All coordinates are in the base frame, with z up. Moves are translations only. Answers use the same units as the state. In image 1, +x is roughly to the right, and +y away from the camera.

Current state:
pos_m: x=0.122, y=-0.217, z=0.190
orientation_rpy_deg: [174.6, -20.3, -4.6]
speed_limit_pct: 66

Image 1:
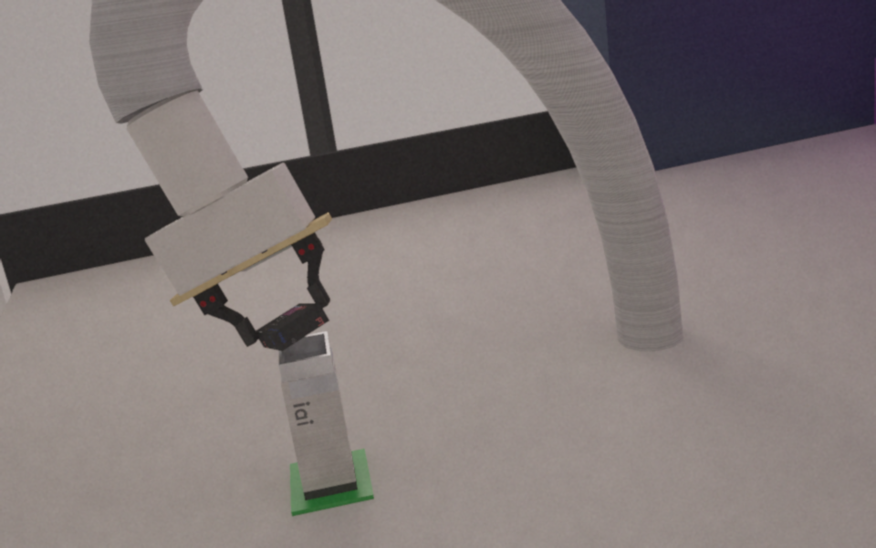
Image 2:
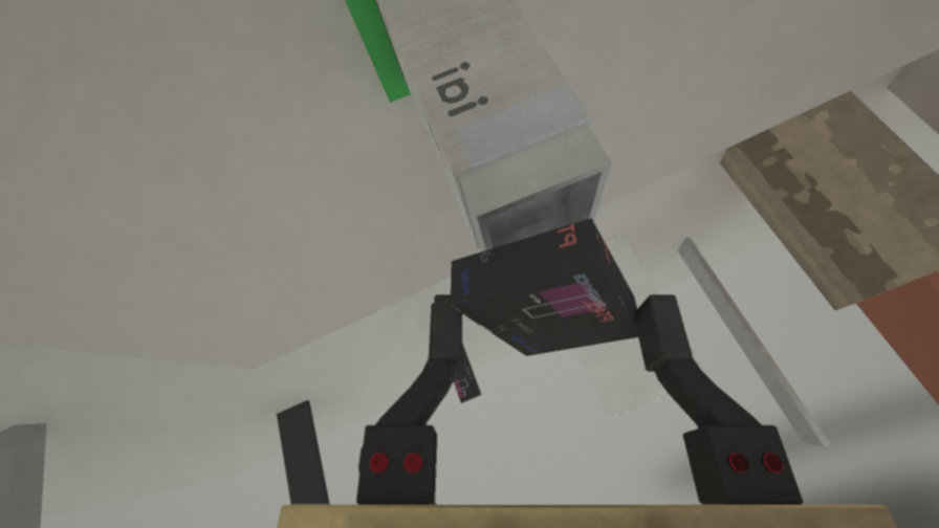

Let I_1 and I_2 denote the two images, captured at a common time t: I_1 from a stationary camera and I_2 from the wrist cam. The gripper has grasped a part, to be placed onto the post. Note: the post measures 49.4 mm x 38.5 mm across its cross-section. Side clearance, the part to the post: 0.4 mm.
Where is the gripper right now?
x=0.122, y=-0.217, z=0.190
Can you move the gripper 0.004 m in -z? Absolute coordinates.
x=0.122, y=-0.217, z=0.186
